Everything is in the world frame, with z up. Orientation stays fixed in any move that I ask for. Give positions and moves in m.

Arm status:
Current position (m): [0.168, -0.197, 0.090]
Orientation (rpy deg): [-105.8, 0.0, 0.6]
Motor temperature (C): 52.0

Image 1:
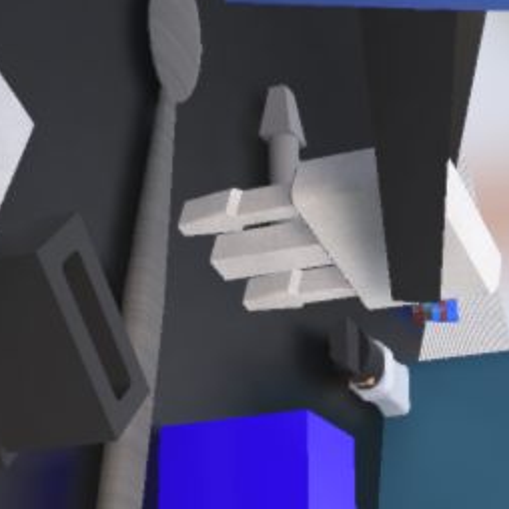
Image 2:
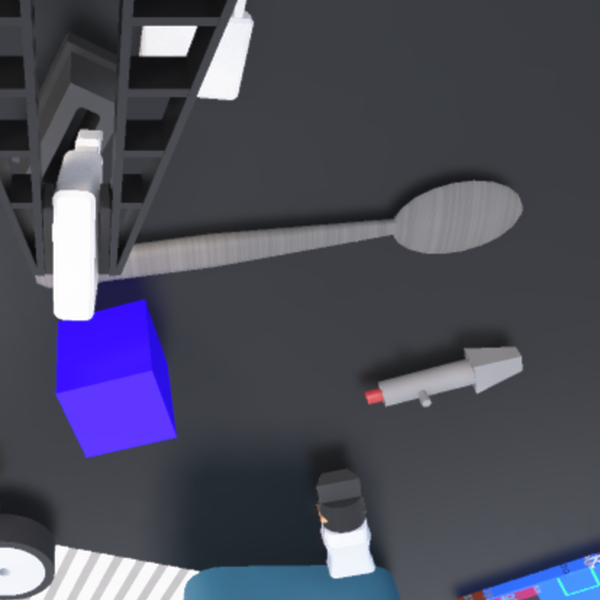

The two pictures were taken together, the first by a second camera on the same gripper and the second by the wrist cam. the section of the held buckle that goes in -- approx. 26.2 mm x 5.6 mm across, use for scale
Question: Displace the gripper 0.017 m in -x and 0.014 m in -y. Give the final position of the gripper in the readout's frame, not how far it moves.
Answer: [0.151, -0.211, 0.090]
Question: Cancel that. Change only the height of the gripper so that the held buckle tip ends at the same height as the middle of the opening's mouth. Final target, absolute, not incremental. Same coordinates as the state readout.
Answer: [0.168, -0.197, 0.065]
